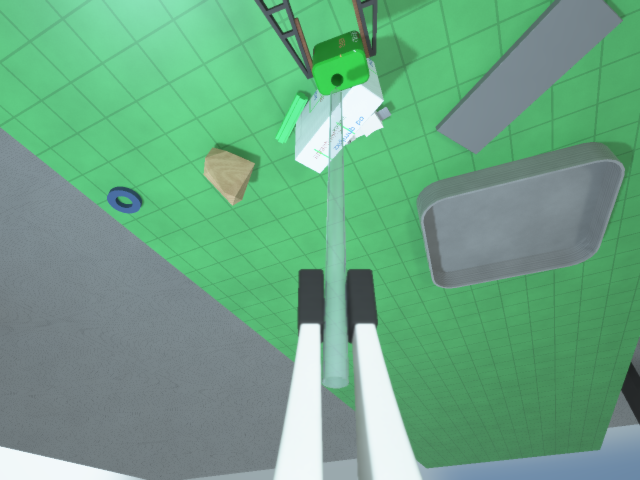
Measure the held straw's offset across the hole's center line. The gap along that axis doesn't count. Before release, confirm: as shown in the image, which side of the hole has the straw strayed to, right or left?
Left
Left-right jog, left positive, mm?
-1.2 mm
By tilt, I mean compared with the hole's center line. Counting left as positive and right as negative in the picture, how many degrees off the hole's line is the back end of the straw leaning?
2°
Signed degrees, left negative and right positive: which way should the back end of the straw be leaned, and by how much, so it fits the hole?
+2°
